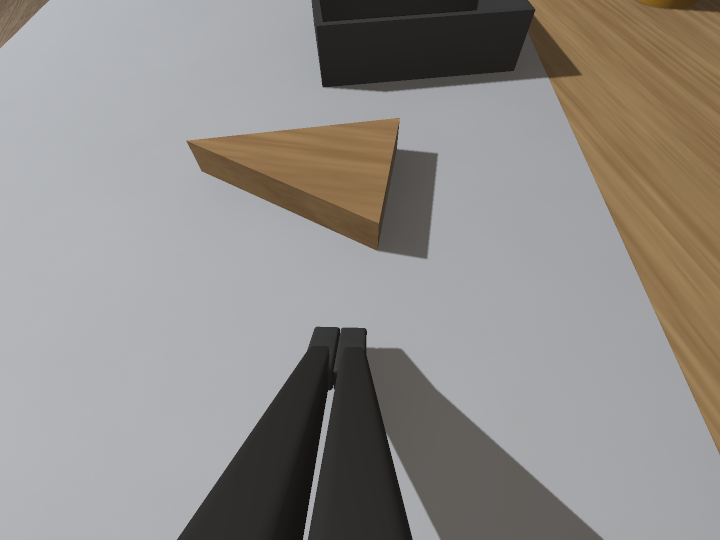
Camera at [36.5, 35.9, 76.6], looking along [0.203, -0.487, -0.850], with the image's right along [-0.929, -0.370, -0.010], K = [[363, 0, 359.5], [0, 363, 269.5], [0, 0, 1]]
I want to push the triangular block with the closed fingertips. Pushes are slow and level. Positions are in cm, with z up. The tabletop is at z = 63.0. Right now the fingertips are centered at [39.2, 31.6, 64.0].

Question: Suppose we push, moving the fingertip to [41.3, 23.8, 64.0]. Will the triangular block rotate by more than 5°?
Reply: Yes

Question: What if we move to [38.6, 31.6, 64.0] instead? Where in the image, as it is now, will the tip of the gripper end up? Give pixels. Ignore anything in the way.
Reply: [355, 341]

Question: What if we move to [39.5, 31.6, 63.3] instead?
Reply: [334, 339]

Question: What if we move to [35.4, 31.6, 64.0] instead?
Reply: [440, 373]

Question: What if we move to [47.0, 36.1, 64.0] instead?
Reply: [83, 372]

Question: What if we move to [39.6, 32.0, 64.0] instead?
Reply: [326, 341]
